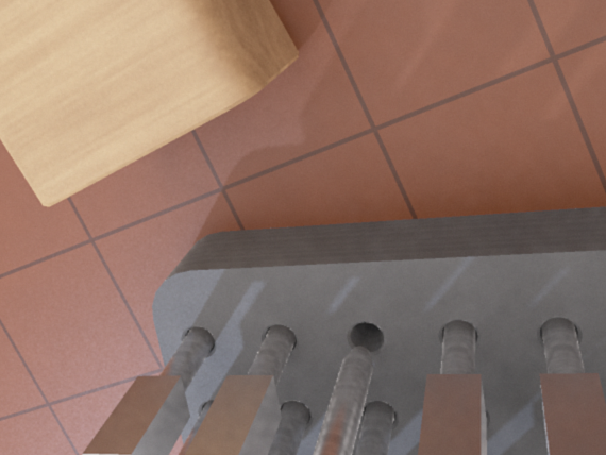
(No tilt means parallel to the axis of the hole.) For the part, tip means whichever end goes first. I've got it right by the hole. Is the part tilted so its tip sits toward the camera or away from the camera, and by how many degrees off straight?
Tip toward the camera, 2°
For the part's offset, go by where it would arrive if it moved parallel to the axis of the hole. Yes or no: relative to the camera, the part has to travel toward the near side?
Yes
